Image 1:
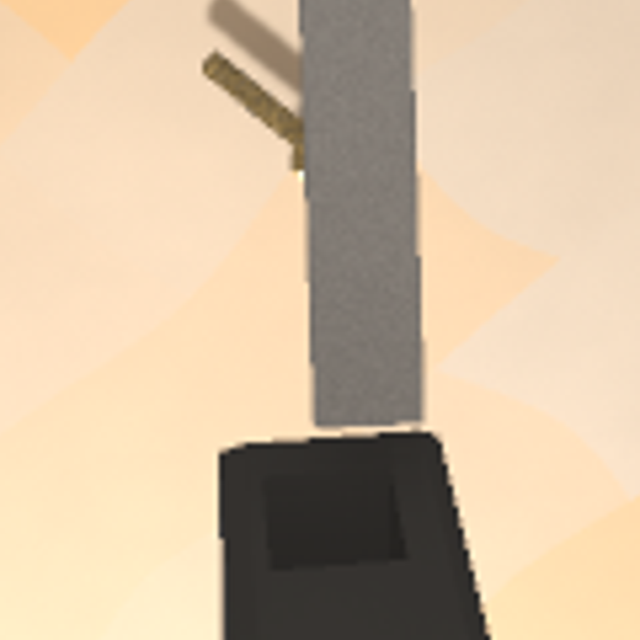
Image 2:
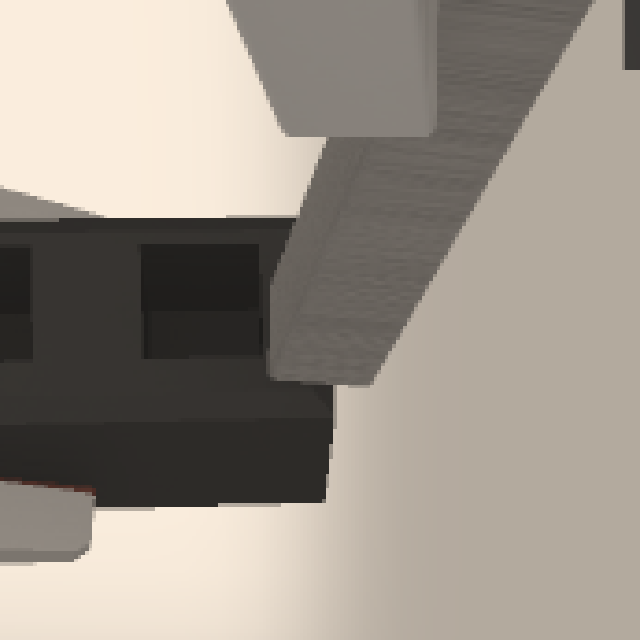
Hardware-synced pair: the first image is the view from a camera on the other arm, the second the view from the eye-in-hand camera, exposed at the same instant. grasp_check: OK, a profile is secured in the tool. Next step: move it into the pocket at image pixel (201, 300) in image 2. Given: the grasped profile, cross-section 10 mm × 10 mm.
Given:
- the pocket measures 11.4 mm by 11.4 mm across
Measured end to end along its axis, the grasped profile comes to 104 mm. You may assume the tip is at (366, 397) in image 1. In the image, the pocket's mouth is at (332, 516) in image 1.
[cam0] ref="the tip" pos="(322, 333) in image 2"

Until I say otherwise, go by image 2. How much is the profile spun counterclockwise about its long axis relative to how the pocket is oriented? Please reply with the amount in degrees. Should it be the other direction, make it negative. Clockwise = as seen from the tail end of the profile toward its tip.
-4

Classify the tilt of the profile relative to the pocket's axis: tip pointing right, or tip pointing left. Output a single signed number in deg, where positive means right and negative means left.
-7

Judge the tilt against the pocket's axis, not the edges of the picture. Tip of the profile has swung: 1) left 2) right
1

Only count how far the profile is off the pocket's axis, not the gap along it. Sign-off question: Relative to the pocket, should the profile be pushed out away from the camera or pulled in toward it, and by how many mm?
Out away from the camera, 3.9 mm

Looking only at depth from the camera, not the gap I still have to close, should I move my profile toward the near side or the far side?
Toward the far side.

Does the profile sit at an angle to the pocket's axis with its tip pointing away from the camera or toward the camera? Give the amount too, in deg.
toward, 1°
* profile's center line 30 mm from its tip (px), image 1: (356, 69)
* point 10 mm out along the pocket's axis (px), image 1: (330, 407)
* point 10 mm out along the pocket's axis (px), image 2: (198, 265)
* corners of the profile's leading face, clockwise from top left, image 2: (271, 278), (374, 288), (373, 387), (268, 379)
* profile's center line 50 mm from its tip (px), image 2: (424, 117)
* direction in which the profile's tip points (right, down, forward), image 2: [-0.25, 0.19, 0.95]
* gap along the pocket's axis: 2.9 mm
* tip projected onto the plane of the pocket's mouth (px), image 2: (321, 342)
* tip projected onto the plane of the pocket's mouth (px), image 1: (367, 426)
